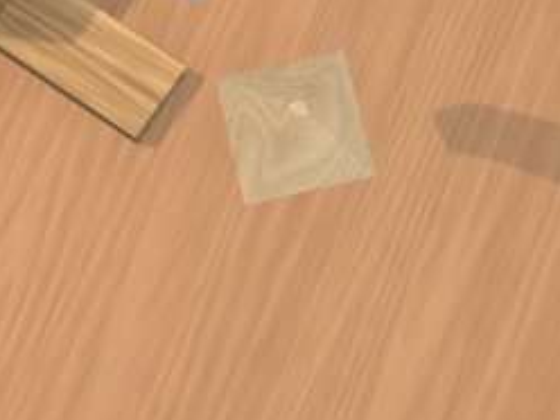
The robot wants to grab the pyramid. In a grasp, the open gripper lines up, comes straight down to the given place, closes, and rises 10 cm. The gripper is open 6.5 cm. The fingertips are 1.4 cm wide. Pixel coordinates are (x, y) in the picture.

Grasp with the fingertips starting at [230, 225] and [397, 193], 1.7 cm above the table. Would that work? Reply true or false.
false
